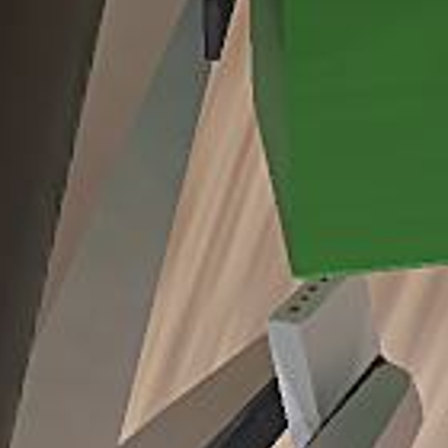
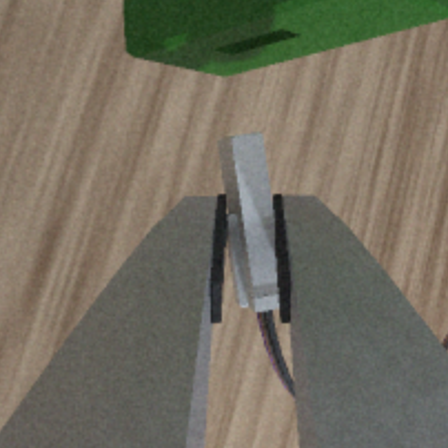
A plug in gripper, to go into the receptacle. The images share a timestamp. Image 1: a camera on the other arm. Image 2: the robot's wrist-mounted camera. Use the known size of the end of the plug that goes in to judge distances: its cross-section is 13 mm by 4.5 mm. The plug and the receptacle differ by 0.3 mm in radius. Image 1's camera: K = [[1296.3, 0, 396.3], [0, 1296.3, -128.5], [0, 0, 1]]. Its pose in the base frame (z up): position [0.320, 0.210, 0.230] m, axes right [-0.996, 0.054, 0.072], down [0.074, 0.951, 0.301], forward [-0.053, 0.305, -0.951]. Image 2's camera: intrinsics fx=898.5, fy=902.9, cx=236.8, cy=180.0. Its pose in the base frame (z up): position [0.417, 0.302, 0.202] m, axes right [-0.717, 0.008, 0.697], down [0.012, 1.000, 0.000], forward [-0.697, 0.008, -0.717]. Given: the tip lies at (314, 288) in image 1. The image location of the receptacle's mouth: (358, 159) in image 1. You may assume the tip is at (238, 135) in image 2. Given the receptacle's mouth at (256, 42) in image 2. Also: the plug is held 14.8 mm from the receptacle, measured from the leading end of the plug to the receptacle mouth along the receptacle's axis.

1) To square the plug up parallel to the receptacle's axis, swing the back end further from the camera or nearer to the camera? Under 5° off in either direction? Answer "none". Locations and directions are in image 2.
Nearer

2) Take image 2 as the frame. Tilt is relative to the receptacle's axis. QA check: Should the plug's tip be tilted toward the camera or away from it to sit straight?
The tip should be tilted 9° away from the camera.

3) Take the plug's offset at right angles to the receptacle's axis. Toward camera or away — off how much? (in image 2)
3.6 mm toward the camera.

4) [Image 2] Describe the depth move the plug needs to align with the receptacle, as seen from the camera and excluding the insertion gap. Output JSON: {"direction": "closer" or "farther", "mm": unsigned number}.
{"direction": "farther", "mm": 3.6}

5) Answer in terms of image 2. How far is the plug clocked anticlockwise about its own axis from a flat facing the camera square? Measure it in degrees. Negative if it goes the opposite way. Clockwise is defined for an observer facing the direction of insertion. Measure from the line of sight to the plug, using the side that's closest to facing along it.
-10

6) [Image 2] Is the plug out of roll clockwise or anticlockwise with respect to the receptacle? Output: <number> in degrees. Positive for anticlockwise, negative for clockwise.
+41

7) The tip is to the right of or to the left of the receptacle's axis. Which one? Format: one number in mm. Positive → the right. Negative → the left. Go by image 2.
-3.6

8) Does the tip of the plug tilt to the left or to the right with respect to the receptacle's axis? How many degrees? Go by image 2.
4° left

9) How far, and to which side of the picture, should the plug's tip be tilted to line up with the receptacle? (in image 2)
4° to the right

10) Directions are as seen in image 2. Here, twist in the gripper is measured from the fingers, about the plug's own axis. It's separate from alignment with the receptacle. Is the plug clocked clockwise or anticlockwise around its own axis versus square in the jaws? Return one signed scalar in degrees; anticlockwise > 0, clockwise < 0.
-11
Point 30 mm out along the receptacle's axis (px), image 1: (364, 412)
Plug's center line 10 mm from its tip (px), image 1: (331, 366)
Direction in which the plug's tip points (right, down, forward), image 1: [-0.18, -0.95, -0.24]
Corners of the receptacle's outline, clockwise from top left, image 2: (211, 49), (281, 29), (302, 35), (232, 54)
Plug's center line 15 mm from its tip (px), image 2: (252, 236)
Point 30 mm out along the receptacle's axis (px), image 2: (270, 238)
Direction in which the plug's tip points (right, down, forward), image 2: [-0.14, -0.99, -0.04]
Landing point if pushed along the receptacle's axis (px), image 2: (231, 37)
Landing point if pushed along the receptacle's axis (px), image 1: (310, 160)
